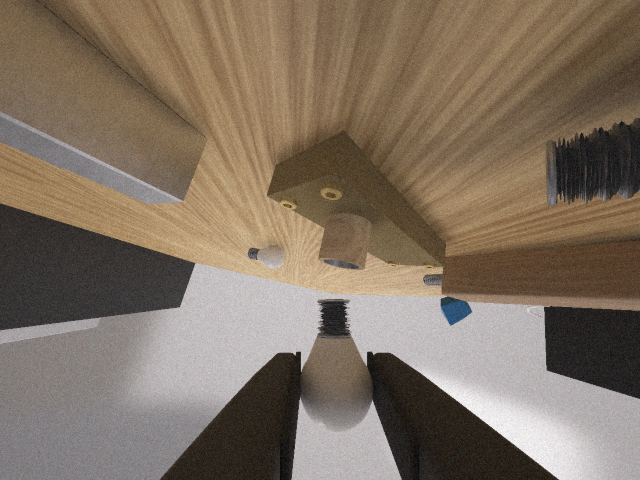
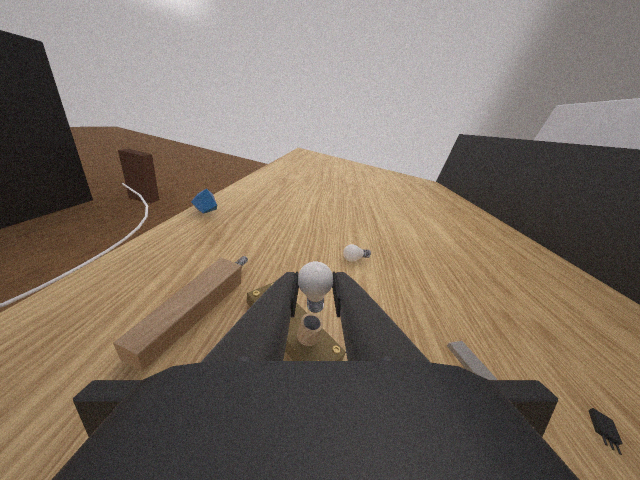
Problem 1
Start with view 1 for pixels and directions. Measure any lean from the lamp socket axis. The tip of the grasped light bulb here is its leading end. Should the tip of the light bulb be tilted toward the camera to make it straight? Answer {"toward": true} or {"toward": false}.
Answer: {"toward": true}
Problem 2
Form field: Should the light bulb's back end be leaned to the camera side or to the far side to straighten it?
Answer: The back end should be leaned 3° to the far side.
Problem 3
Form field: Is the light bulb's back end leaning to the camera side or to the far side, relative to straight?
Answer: The back end leans 3° to the camera side.
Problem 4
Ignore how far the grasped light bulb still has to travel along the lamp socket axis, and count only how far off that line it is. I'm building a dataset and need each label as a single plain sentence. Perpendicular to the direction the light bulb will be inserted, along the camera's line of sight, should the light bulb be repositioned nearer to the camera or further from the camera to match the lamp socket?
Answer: It should be repositioned nearer to the camera.
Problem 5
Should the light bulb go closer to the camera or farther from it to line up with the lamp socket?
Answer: Closer
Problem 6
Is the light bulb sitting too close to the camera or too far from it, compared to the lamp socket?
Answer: Too far
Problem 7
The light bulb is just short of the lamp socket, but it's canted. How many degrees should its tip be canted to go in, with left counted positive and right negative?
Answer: -12°
